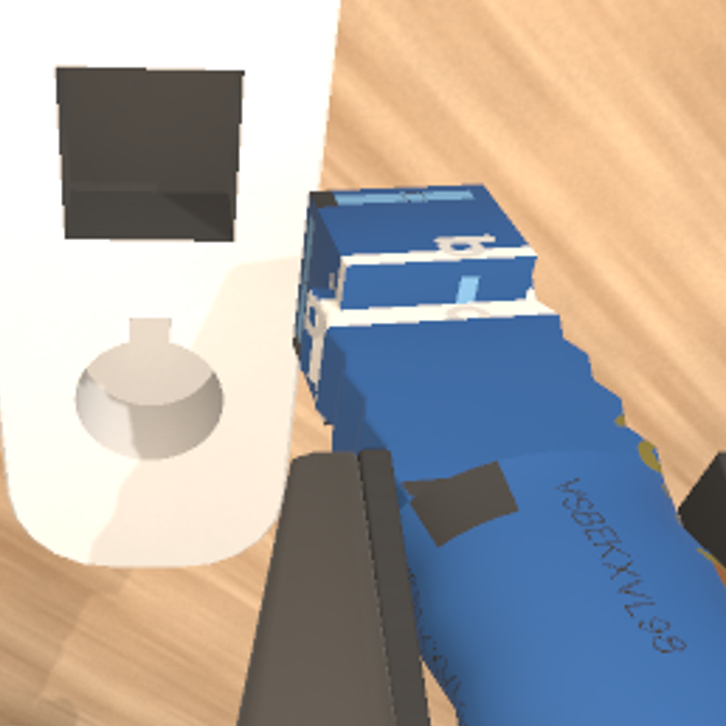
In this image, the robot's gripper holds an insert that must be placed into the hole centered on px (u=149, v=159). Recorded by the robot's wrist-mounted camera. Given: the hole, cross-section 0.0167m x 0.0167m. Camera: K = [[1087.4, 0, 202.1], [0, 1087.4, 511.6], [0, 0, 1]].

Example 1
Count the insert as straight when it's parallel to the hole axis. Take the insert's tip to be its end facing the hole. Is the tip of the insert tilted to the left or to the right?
The tip is tilted to the left.

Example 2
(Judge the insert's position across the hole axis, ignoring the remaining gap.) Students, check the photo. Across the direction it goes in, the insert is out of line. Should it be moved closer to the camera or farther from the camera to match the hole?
Closer

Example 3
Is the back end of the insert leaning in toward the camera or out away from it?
away

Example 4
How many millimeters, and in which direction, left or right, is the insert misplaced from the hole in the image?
20 mm, right
